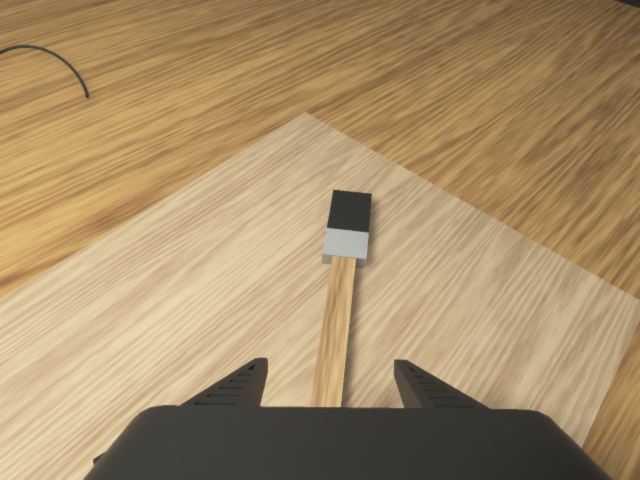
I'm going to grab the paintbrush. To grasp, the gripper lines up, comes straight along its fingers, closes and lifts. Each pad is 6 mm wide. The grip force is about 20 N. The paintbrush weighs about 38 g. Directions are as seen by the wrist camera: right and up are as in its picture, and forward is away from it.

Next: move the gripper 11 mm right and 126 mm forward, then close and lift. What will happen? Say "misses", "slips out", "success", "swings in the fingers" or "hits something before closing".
success

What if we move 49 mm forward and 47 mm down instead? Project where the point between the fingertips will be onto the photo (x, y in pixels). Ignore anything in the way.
(328, 427)

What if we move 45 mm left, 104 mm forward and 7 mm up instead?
(257, 303)
